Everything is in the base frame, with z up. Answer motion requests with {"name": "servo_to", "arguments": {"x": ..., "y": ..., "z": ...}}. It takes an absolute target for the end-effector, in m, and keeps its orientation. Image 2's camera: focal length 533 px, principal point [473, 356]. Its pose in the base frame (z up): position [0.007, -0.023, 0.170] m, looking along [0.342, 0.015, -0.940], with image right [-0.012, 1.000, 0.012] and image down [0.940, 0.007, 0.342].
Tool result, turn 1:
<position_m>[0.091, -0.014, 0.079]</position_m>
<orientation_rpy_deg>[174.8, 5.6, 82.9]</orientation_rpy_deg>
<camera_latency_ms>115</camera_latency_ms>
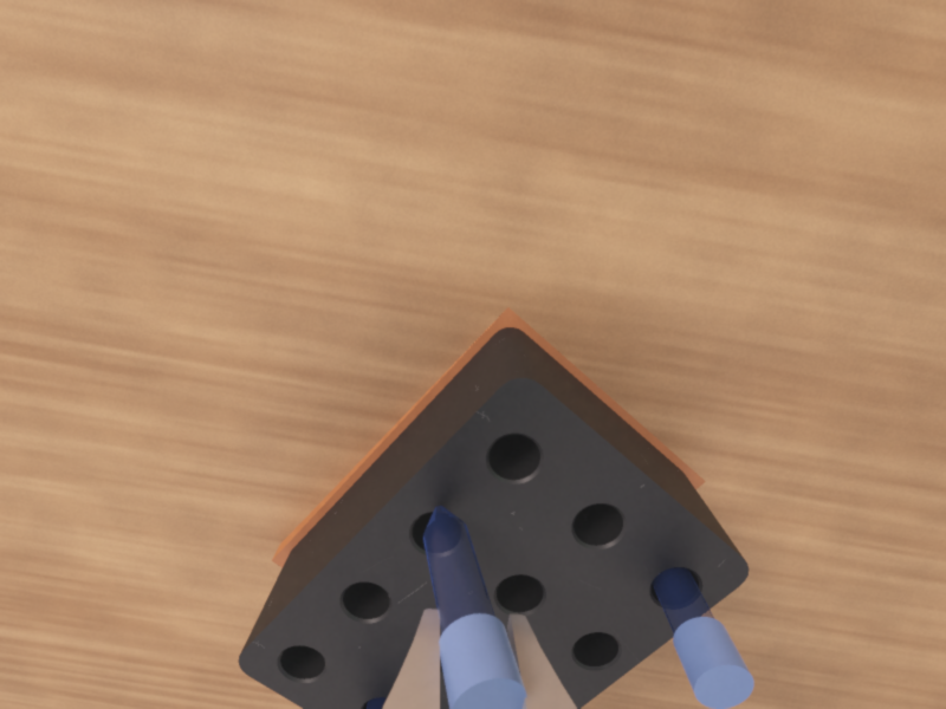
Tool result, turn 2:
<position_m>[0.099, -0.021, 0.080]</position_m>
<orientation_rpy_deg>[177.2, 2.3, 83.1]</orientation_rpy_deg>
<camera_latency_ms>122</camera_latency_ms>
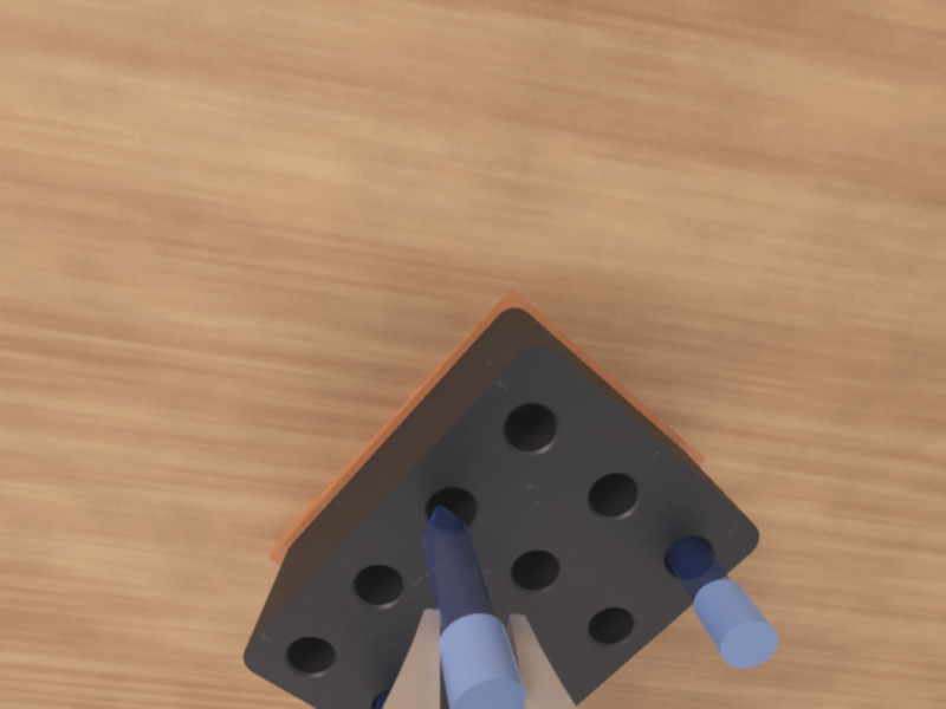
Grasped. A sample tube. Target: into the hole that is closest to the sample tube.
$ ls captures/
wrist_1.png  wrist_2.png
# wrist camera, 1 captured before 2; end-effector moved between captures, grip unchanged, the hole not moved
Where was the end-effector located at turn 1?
[0.091, -0.014, 0.079]
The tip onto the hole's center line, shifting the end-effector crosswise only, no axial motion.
{"name": "servo_to", "arguments": {"x": 0.100, "y": -0.018, "z": 0.080}}
